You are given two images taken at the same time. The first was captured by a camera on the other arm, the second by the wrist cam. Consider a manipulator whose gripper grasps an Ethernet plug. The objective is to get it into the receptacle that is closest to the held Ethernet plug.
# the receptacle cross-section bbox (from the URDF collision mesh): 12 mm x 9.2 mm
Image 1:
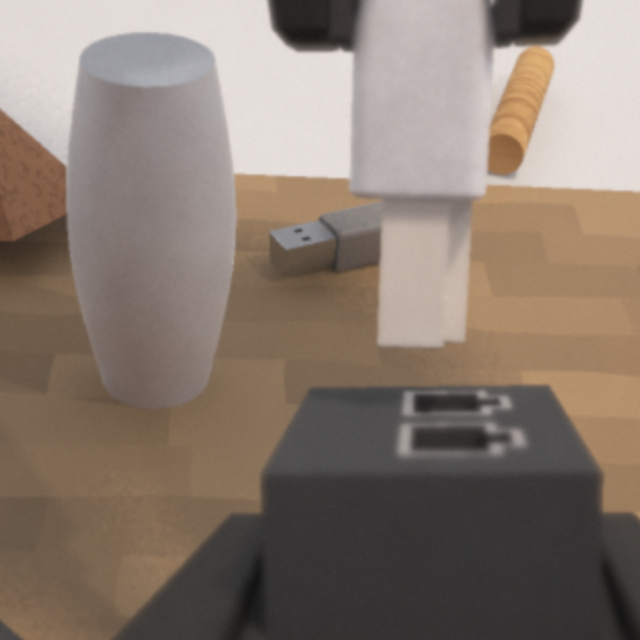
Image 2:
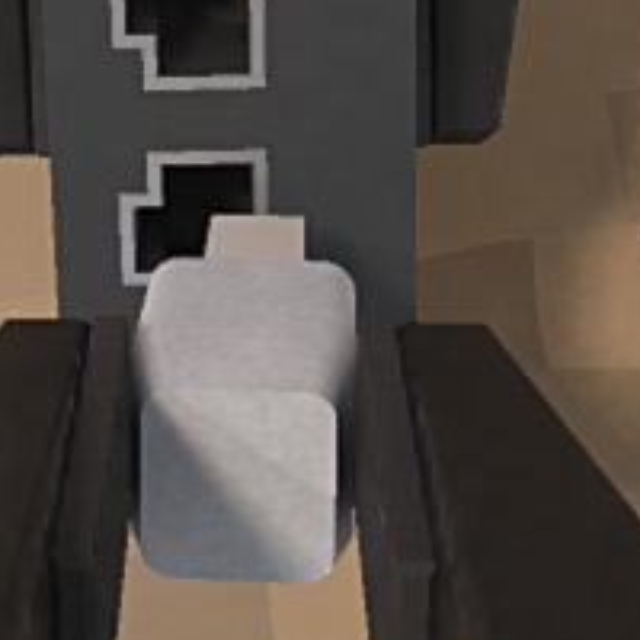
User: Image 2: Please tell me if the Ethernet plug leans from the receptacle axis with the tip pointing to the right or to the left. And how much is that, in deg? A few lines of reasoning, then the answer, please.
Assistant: Tip at (257, 291)
30 mm back along its center line: (242, 441)
If it were straight, that would be at (269, 479)
The difference has a component of 26.2 px to the left
At about 16.76 px/mm, that's 26.2 / 16.76 = 1.6 mm
Its rear end leans asin(1.6 / 30) = 3° that way, so its tip points to the right
So: 3° right
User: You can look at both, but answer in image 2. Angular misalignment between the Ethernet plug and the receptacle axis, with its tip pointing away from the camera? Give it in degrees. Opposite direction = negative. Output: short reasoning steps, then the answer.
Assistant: Tip at (257, 291)
30 mm back along its center line: (242, 441)
If it were straight, that would be at (269, 479)
The difference has a component of 37.6 px nearer to the camera
At about 15.13 px/mm, that's 37.6 / 15.13 = 2.5 mm
Its rear end leans asin(2.5 / 30) = 5° that way, so its tip points further from the camera
So: 5
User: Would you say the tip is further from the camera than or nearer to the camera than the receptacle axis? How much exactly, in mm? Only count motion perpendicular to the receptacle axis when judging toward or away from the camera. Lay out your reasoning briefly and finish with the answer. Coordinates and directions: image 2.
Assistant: Image 2: tip at (257, 291), receptacle at (208, 238)
Image 1: tip at (412, 336), receptacle at (446, 403)
Let g be the gap along the axis, d the offset away from image 2's camera, and s the offset to the right in image 2
s ≈ 3.5 mm
In image 2 it looks 3.9 mm out along the axis: 0.35 g + 0.94 d - 0.03 s = 3.9
In image 1 it looks 7.1 mm out along the axis: 0.98 g + 0.17 d = 7.1
Solving: g = 7.0 mm, d = 1.7 mm
So: 1.7 mm further
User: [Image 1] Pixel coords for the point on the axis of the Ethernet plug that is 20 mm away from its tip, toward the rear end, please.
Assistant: (420, 143)
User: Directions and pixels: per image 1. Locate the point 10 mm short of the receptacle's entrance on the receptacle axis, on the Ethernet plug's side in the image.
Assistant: (445, 308)
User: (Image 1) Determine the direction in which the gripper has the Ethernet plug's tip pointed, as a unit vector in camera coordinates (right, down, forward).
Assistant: [-0.01, 0.96, 0.29]
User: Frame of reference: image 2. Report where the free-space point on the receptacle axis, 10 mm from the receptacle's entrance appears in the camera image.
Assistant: (209, 287)
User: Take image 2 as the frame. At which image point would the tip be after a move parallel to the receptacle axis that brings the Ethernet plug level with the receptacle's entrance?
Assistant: (255, 257)
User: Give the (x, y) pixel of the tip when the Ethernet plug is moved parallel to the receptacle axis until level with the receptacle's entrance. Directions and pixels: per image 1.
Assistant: (412, 400)
